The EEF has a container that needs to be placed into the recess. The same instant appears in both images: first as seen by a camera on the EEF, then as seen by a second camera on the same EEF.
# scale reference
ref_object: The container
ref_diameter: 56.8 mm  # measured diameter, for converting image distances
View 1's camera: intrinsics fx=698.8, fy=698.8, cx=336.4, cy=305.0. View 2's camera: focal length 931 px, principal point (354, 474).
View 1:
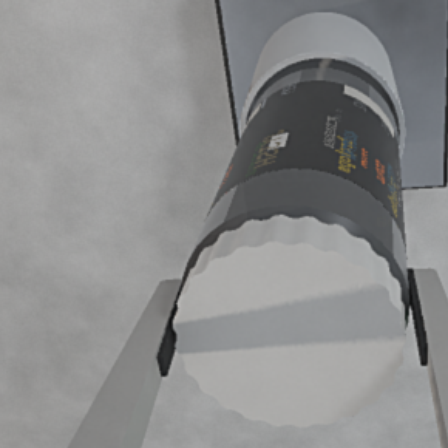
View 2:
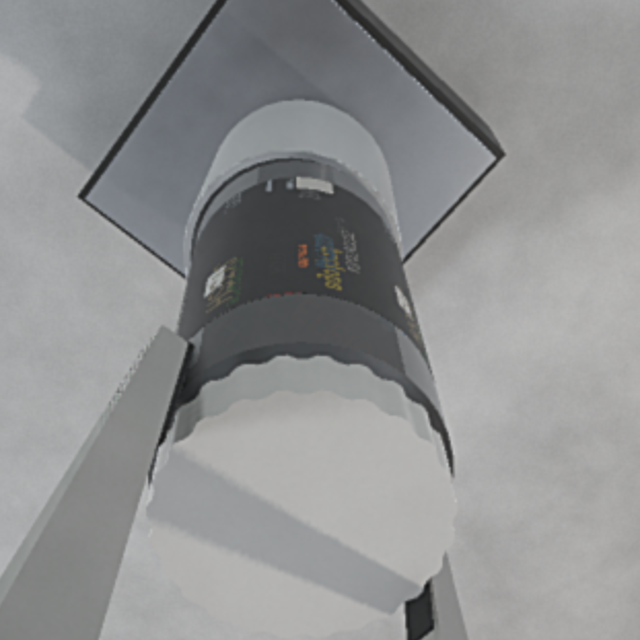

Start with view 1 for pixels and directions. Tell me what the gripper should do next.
Swing the container's tail end 3° to the right, pivoting on its leading end. Shift the container 1.6 mm nearer to the camera. Then push it straight in.
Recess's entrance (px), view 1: (322, 137)
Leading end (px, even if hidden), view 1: (322, 142)
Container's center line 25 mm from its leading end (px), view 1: (318, 169)
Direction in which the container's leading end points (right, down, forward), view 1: [0.05, -0.57, 0.82]
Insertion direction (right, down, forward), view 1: [-0.01, -0.56, 0.83]
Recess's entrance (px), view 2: (293, 262)
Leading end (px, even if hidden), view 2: (296, 260)
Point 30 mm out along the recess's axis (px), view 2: (288, 303)
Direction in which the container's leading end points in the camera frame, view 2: [-0.06, -0.56, 0.82]
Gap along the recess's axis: 1.6 mm
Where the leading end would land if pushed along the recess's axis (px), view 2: (297, 258)
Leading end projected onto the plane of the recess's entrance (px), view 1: (322, 141)
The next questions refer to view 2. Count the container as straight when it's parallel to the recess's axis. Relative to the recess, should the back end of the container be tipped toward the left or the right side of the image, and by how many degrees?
Toward the left side, 3 degrees
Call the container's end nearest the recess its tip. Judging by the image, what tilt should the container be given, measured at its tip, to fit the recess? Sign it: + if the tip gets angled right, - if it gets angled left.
3°
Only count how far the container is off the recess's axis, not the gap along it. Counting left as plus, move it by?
0.9 mm
